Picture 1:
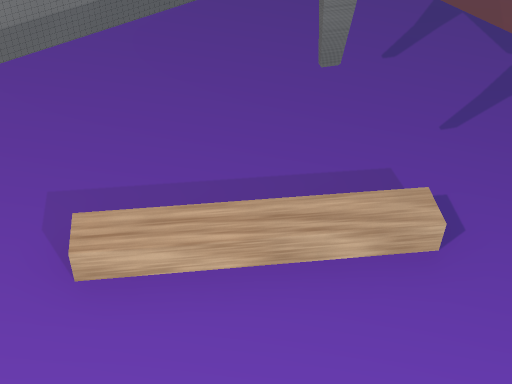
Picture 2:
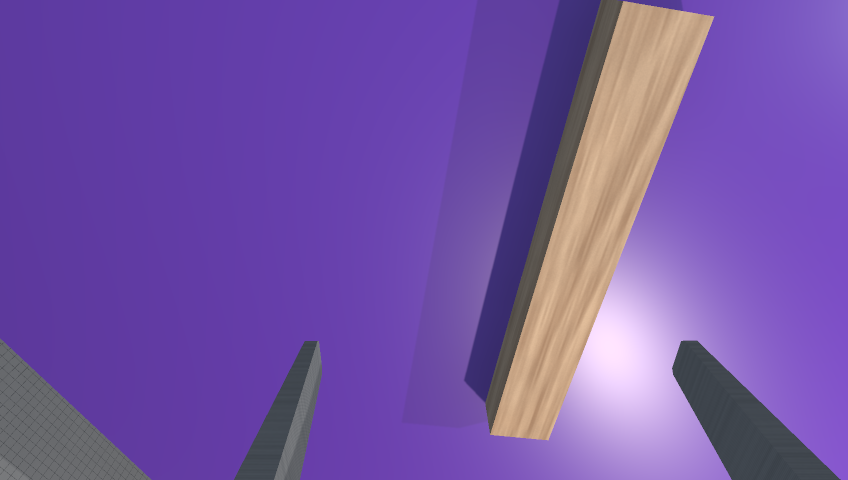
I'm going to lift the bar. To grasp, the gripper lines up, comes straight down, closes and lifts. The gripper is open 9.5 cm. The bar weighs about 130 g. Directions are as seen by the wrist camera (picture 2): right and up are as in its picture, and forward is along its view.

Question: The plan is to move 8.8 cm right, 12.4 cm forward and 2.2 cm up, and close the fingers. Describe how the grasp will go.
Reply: A finger hits the bar on the way in.

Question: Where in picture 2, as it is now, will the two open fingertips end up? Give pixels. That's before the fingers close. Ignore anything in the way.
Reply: [541, 255] and [723, 256]

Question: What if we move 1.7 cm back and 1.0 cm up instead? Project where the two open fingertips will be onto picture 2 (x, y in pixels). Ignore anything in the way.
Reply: [305, 330] and [713, 330]

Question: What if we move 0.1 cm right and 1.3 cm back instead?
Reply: [311, 367] and [705, 367]
